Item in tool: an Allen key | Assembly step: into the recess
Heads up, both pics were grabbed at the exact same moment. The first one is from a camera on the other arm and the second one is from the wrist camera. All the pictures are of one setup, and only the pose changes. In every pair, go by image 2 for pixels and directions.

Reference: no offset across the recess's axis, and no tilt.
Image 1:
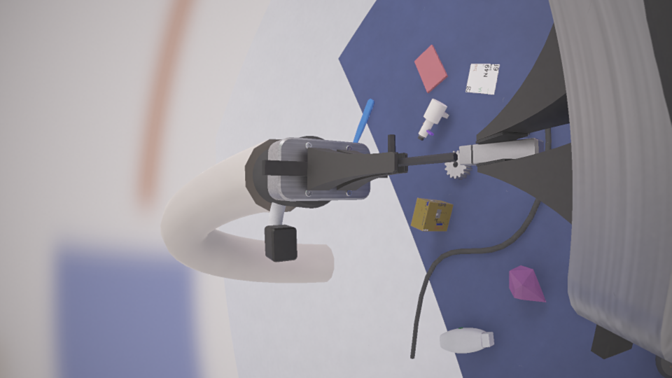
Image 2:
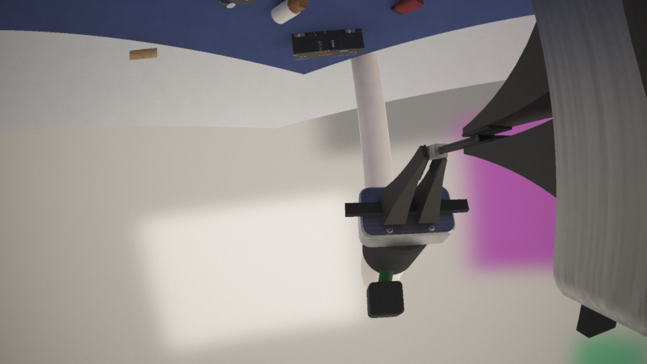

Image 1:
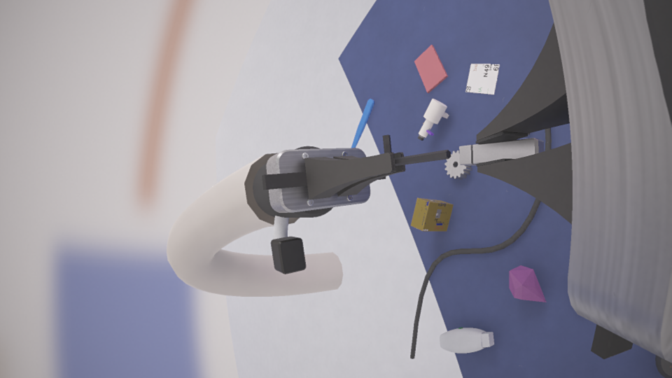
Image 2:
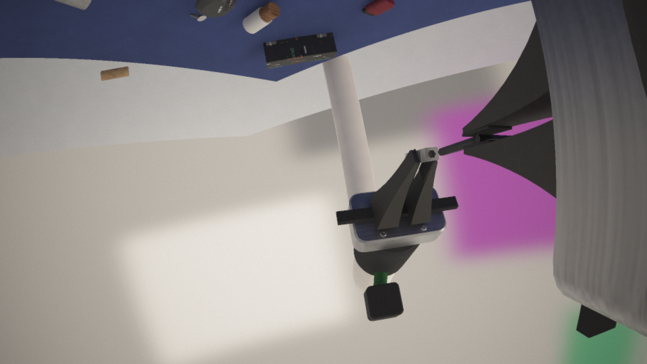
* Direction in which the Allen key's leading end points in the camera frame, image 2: [-0.03, 0.02, 1.00]
